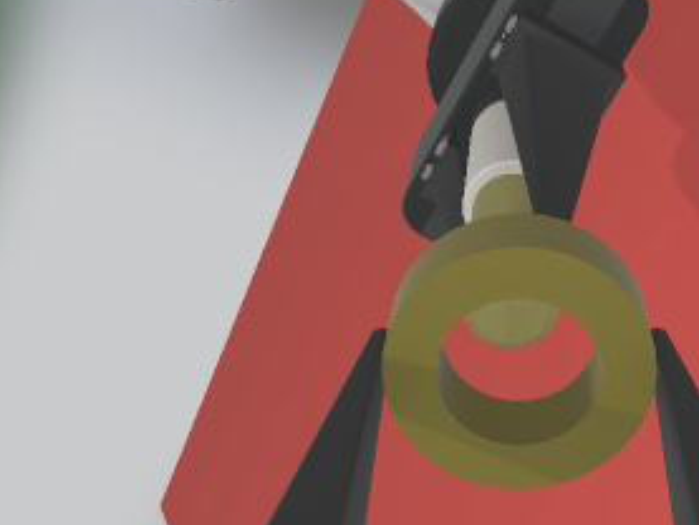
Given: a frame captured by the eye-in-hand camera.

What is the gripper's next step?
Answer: It's lined up and straight, so slide it straight on.
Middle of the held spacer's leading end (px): (518, 333)
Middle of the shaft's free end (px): (510, 309)
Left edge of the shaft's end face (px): (472, 309)
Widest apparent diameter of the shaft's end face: 77 px
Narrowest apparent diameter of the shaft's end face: 69 px
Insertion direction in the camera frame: [0.02, -0.44, 0.90]
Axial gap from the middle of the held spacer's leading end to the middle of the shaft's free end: 14.8 mm
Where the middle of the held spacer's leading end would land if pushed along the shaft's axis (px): (518, 296)
